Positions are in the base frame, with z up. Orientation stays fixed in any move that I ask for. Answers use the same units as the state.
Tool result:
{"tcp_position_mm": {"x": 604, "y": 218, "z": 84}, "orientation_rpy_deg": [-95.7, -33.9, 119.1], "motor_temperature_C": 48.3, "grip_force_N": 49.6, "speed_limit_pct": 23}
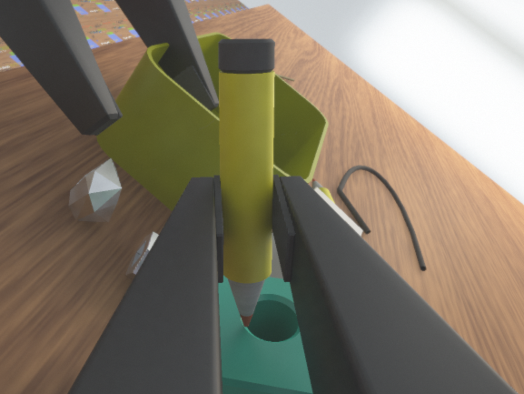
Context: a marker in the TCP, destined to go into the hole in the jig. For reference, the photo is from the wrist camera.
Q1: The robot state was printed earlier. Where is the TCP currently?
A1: {"x": 604, "y": 218, "z": 84}
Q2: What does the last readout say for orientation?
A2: [-95.7, -33.9, 119.1]
